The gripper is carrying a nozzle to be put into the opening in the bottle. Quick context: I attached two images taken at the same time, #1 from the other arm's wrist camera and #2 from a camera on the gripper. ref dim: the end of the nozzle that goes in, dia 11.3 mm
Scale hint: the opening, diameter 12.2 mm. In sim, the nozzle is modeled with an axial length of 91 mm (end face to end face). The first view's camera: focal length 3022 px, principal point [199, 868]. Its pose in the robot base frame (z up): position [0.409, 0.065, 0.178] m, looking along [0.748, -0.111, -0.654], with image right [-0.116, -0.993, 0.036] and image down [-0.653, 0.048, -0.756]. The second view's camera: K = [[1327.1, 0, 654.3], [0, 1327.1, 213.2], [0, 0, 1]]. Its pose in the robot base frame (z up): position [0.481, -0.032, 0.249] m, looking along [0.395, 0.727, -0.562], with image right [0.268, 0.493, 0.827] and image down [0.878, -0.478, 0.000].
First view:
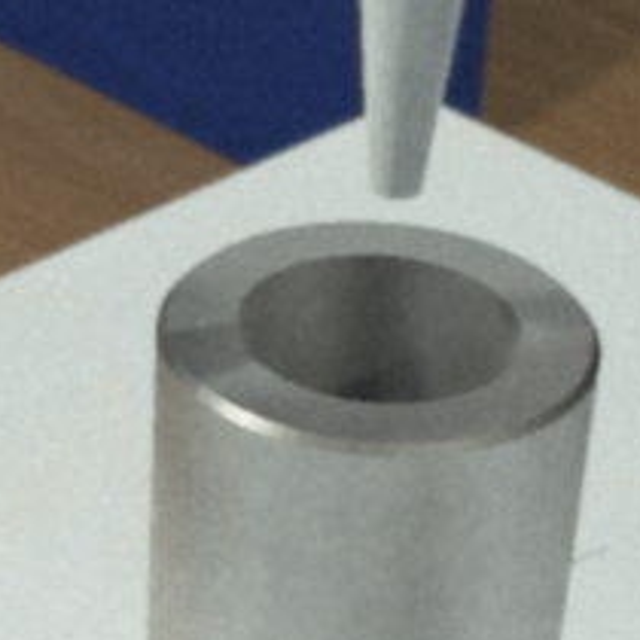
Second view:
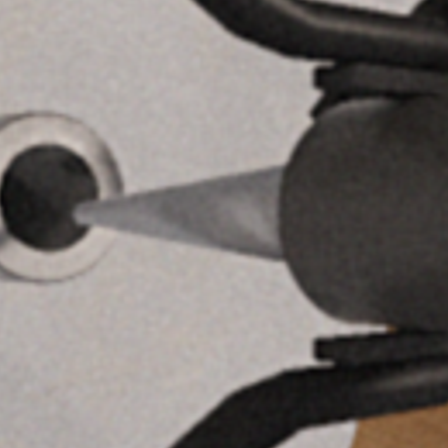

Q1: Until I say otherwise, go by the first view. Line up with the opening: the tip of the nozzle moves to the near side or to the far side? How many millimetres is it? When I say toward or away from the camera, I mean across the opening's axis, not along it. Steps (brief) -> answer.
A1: The first view: tip at [395, 186], opening at [379, 326]
The second view: tip at [82, 213], opening at [50, 197]
Let g be the gap along the axis, d the offset away from the first view's camera, and s the offset to the right in the first view
s ≈ 0.2 mm
In the first view it looks 5.8 mm out along the axis: 0.86 g + 0.51 d = 5.8
In the second view it looks 1.8 mm across the axis (down is positive): 0.96 d + 0.27 s = 1.8
Solving: g = 5.7 mm, d = 1.8 mm
=> Near side, 1.8 mm
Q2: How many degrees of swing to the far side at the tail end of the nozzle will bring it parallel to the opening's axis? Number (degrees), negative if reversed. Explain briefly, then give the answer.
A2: If it were straight, the nozzle would be seen about 62° from end-on
It's seen about 62° from end-on
Its tail end leans 62 - 62 = 0°
=> 0
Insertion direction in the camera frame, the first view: [-0.04, 0.76, 0.65]
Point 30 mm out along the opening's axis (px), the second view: [226, 195]
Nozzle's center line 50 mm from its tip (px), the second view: [419, 213]
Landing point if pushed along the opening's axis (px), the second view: [53, 213]
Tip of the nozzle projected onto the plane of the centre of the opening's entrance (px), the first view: [385, 305]
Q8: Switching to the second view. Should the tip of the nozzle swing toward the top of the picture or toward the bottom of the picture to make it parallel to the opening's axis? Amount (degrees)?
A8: 0°
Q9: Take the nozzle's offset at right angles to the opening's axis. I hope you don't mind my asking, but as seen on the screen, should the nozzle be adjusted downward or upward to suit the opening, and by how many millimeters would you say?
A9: Upward, 1.8 mm
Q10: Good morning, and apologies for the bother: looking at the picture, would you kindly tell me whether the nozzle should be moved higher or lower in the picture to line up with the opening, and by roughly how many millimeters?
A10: Higher, by 1.8 mm
